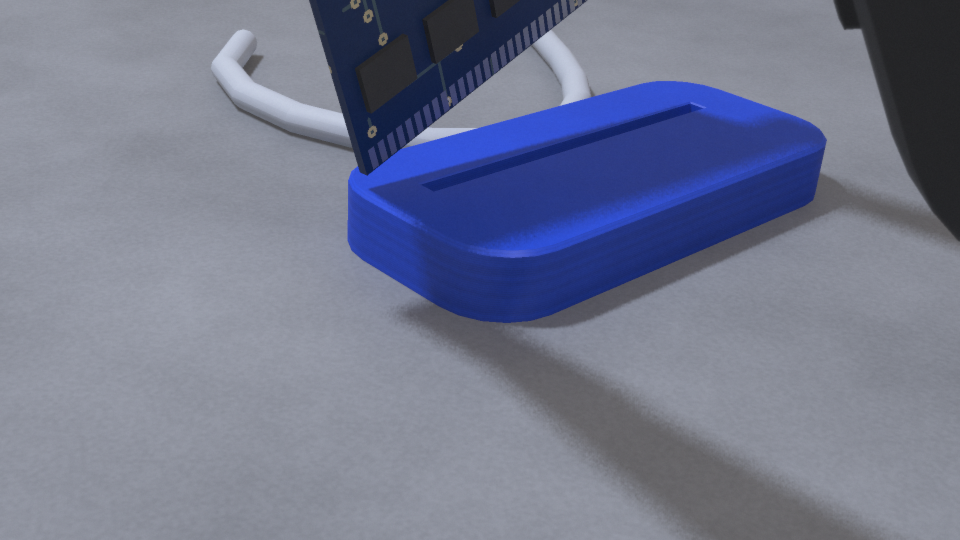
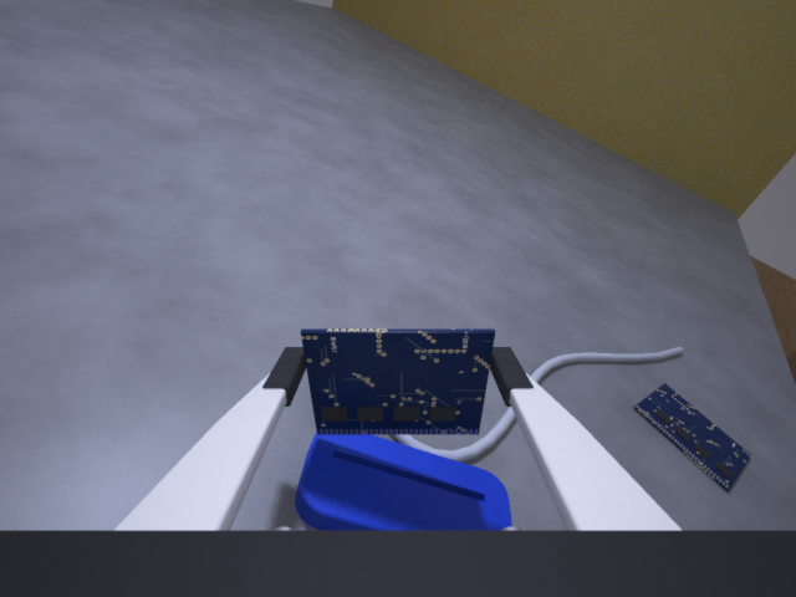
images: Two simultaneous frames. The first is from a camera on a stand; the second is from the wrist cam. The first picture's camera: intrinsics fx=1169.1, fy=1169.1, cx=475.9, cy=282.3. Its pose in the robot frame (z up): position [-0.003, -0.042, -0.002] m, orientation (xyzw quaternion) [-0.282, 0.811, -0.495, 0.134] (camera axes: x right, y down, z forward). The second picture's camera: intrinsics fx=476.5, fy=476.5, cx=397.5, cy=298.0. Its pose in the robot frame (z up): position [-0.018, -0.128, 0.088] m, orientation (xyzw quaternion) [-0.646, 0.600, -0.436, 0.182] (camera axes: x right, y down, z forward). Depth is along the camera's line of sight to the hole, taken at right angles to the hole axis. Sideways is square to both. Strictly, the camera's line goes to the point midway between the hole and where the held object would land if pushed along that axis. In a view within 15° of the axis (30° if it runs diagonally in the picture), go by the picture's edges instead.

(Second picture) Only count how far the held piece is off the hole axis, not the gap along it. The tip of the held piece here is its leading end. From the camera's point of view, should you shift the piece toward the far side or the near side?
The near side

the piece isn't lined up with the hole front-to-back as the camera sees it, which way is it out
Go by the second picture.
back, away from the camera

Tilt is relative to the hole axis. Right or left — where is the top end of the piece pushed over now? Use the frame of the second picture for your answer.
It is pushed over to the left.

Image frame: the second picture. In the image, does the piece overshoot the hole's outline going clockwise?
No.

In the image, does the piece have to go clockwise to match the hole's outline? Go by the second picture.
Yes.

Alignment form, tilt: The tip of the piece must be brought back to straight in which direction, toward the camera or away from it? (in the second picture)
The tip must be brought back 10° toward the camera.
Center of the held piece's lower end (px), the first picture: [503, 63]
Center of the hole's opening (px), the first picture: [576, 141]
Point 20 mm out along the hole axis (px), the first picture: [589, 26]
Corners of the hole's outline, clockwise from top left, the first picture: [419, 183], [690, 102], [704, 107], [434, 190]
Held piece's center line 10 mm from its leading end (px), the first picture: [494, 10]
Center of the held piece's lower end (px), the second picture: [398, 433]
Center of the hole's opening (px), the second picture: [411, 475]
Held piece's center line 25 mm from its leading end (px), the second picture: [398, 391]
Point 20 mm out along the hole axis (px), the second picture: [429, 447]
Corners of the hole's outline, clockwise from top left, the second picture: [334, 449], [485, 494], [485, 501], [333, 455]
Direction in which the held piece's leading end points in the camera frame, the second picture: [0.00, 0.80, 0.60]
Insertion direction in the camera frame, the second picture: [-0.34, 0.76, 0.55]
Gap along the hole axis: 13.6 mm
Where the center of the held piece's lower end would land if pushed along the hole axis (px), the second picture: [386, 452]
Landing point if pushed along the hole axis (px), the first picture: [497, 142]

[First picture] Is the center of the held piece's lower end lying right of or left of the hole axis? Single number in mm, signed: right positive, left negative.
-13.2

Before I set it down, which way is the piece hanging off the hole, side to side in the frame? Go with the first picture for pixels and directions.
Left
